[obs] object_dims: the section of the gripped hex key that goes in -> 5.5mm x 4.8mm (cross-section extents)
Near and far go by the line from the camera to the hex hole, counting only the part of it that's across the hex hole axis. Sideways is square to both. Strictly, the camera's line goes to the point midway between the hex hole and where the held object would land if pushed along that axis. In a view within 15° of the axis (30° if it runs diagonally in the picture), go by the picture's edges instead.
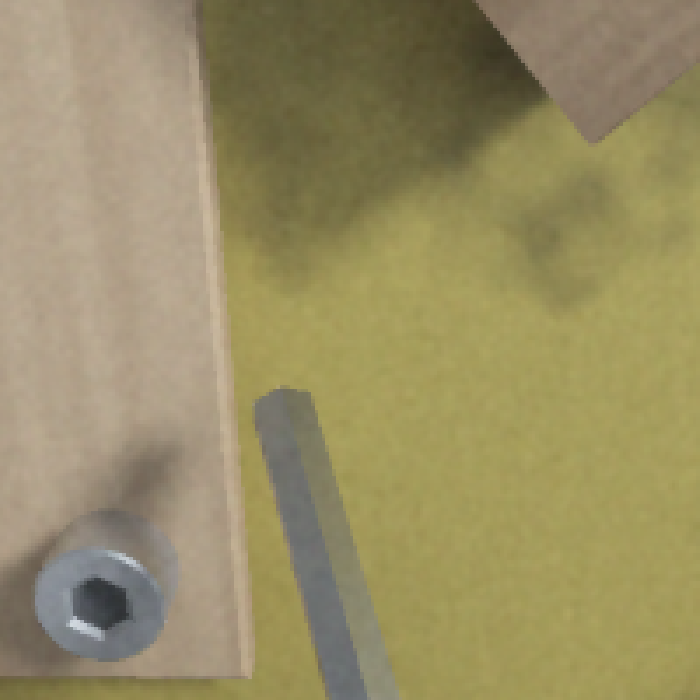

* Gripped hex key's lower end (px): (281, 404)
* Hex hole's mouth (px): (98, 607)
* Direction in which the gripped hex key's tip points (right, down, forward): [-0.27, -0.81, 0.52]
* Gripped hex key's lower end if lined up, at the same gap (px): (87, 634)
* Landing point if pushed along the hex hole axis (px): (287, 382)

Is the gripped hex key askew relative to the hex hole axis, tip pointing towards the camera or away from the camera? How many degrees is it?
Towards, 22°

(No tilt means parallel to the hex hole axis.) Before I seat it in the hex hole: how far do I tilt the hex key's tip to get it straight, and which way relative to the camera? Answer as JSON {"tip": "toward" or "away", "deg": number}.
{"tip": "away", "deg": 22}

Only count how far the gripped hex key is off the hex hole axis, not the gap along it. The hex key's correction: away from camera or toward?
Away from the camera.

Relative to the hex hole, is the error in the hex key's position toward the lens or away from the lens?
Toward the lens

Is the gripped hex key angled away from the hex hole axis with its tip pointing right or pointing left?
Left

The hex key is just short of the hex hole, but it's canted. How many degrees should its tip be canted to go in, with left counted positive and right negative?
-27°
